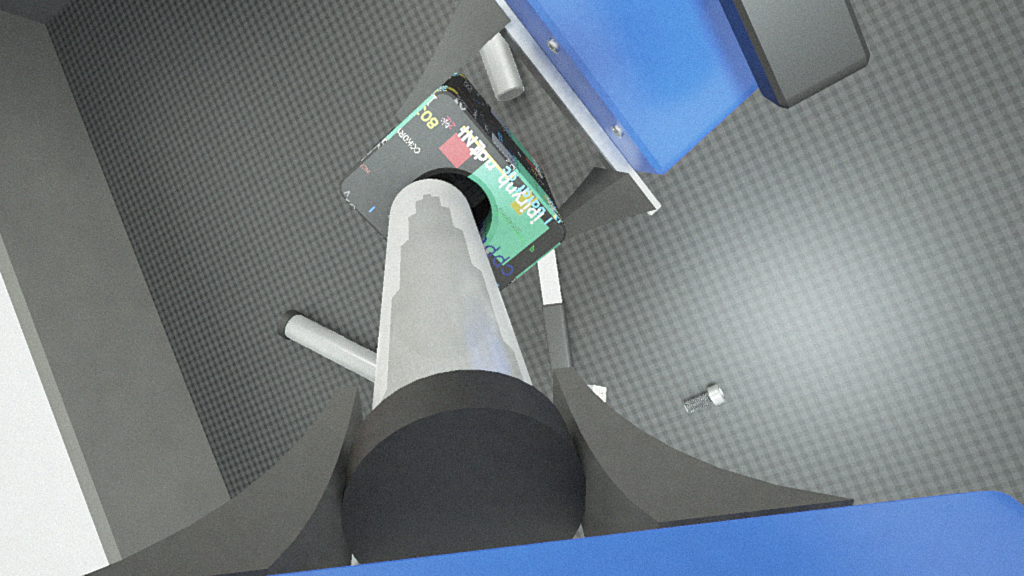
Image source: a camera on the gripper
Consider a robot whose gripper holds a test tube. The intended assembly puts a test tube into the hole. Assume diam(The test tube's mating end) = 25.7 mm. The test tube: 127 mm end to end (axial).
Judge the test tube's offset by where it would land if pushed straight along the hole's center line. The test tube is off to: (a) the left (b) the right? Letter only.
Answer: a
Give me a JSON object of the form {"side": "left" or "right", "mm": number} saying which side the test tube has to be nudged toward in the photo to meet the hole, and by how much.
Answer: {"side": "right", "mm": 5}
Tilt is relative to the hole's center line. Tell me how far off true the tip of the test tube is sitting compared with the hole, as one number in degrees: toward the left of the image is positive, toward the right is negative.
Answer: 7°
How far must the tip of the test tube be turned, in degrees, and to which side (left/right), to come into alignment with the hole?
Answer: 7 degrees, right
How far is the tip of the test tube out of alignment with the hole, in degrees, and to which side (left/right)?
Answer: 7 degrees, left
